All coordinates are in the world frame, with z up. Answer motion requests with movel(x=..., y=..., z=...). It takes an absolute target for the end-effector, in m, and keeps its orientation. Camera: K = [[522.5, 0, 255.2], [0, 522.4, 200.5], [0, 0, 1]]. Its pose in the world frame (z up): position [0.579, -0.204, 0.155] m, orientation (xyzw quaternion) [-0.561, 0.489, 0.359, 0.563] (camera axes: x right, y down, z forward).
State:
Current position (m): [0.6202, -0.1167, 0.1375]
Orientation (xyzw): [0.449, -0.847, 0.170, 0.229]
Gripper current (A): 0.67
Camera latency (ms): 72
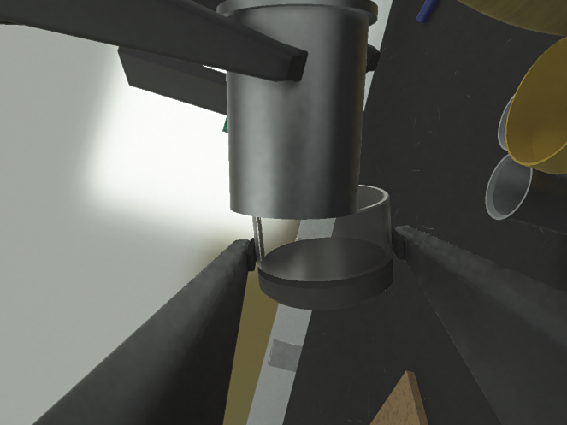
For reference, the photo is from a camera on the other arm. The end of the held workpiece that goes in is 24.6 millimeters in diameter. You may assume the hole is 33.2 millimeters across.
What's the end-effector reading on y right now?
-0.1167 m

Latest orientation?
[0.449, -0.847, 0.170, 0.229]

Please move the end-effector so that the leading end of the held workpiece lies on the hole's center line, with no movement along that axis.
movel(x=0.6354, y=-0.0865, z=0.1281)
